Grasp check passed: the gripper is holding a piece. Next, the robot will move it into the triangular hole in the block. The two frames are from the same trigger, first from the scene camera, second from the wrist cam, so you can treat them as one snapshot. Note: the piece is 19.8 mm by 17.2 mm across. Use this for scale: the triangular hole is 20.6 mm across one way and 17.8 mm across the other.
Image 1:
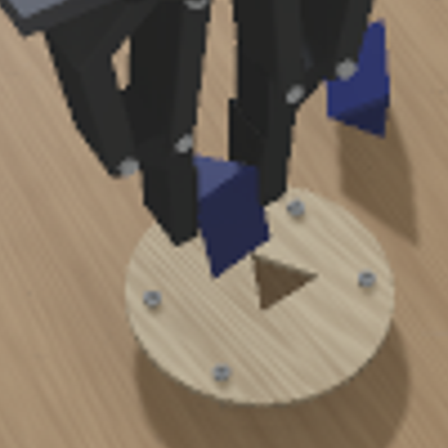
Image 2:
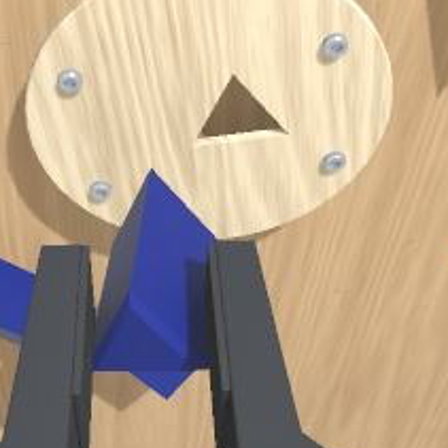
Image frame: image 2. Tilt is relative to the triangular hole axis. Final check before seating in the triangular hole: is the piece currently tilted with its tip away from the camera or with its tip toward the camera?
It is tilted with its tip 8° away from the camera.
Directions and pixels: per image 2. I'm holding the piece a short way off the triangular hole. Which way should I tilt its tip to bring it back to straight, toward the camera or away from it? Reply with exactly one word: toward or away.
toward
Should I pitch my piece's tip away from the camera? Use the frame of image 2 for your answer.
No.
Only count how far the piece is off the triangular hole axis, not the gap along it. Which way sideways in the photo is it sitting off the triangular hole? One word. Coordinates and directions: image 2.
left
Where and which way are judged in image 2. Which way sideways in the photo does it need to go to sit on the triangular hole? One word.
right
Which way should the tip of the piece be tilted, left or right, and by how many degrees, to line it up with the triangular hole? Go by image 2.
Left, 7 degrees
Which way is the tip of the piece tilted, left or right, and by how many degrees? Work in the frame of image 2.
Right, 7 degrees
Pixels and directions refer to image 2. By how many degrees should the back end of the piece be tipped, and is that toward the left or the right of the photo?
7°, toward the right.
